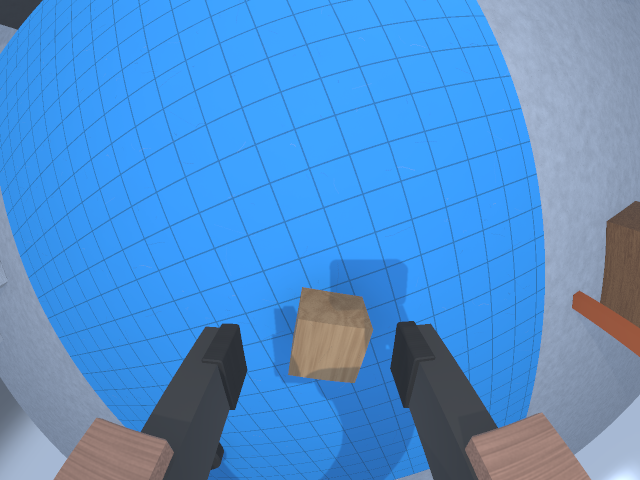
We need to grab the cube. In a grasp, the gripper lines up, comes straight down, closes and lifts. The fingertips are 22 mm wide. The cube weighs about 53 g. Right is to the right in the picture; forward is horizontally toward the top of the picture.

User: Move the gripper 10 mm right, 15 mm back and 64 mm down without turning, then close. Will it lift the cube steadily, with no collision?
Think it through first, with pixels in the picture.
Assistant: Open fingertips: (285, 307) and (381, 305)
Their height above the table: 26 mm
Way in: clear.
The fingers overlap it by 19 mm from their tips.
Width at the pads: 46 mm
Once gripped, the pads press on it about 5° from head-on.
Weight: about 53 g
Center of mass: (327, 334), 20 mm horizontally from the middle of where it's gripped
The pads can hold that.
Answer: Yes.

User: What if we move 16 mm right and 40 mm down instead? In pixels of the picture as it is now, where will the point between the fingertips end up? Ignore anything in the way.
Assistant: (347, 304)

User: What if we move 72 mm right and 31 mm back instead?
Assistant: (460, 386)

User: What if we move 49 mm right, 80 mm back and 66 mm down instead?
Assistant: (381, 377)

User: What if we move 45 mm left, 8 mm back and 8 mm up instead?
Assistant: (211, 371)
